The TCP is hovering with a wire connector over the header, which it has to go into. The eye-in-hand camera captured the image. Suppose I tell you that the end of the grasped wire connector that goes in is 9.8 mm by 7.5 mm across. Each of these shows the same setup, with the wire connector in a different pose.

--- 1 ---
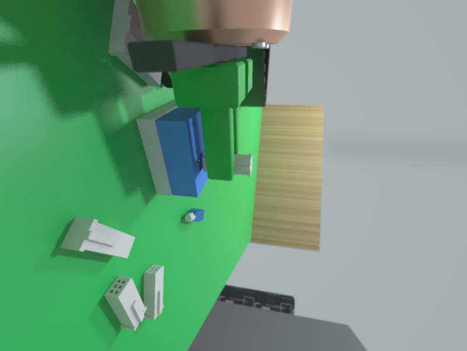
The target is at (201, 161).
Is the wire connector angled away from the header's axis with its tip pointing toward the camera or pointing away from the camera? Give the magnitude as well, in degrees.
0.0°

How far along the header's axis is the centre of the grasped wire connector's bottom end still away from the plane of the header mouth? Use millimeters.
2.2 mm

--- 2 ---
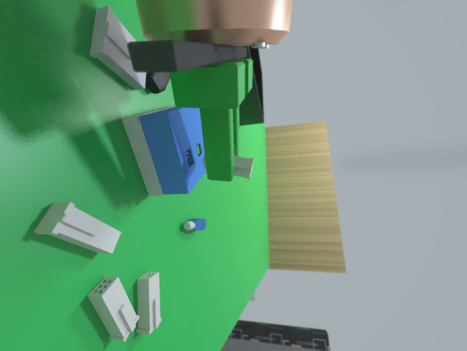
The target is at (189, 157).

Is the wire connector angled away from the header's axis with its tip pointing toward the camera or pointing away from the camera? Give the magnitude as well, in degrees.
toward, 5.0°

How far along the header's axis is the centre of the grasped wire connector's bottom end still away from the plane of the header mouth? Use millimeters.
9.7 mm

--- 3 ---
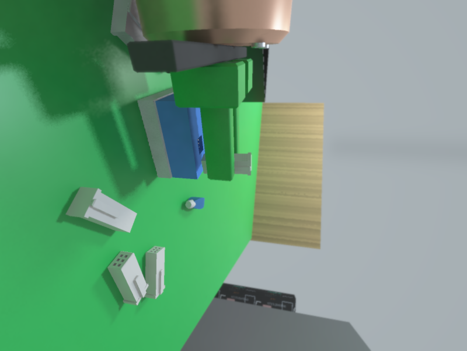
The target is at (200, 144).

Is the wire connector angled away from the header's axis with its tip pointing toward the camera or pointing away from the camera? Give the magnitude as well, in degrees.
toward, 4.3°

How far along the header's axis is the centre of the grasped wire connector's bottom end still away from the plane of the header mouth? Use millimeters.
4.4 mm

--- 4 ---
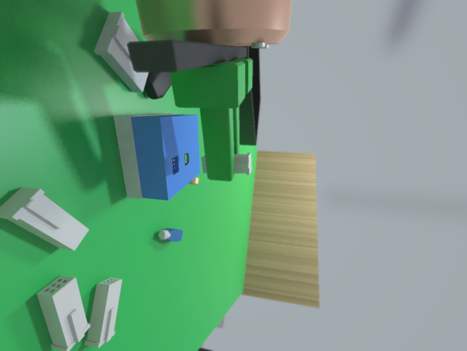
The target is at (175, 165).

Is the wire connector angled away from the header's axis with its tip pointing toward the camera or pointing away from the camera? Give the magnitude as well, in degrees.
away, 4.7°

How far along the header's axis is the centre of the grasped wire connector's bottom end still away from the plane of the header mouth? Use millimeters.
17.4 mm

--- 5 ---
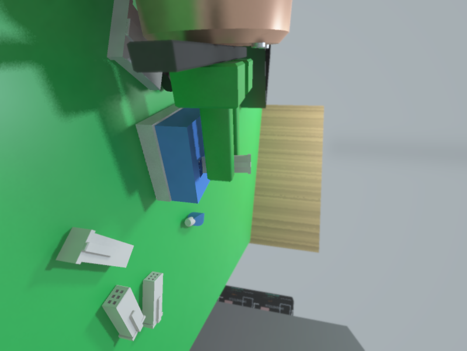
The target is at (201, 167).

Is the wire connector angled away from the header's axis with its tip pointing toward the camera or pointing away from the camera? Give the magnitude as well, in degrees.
toward, 5.2°

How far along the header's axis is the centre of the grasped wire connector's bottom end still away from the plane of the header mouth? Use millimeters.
0.8 mm

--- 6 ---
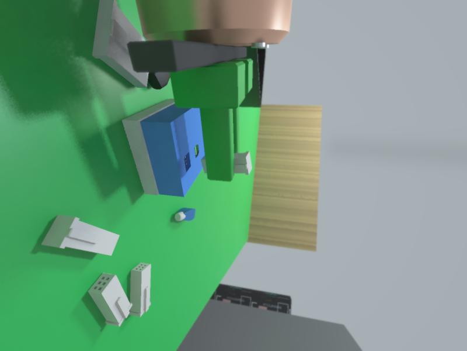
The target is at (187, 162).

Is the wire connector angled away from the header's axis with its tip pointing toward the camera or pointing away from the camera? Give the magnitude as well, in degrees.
away, 10.9°

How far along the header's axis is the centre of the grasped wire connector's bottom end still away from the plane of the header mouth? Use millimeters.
11.0 mm

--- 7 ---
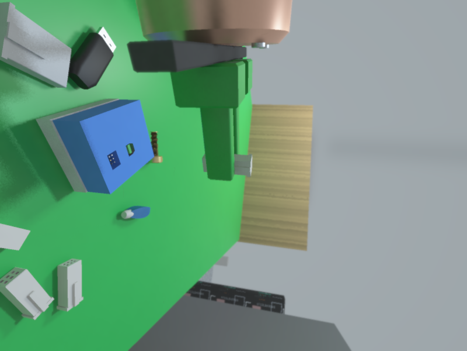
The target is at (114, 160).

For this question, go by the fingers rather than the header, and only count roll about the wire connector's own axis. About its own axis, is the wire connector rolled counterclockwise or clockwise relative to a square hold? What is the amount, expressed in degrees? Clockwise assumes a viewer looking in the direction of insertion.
counterclockwise, 3.5°

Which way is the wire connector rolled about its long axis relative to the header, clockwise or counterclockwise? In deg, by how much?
counterclockwise, 3.5°

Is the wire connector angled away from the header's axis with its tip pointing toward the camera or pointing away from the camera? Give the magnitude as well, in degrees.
toward, 0.8°

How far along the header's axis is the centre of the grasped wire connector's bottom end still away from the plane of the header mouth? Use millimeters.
60.0 mm

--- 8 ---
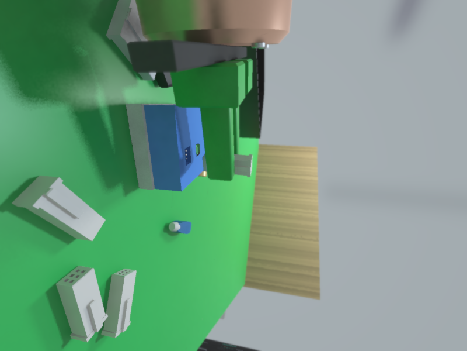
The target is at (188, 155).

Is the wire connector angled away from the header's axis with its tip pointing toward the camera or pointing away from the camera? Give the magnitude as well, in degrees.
toward, 1.8°

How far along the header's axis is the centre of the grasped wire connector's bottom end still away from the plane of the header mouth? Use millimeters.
9.6 mm
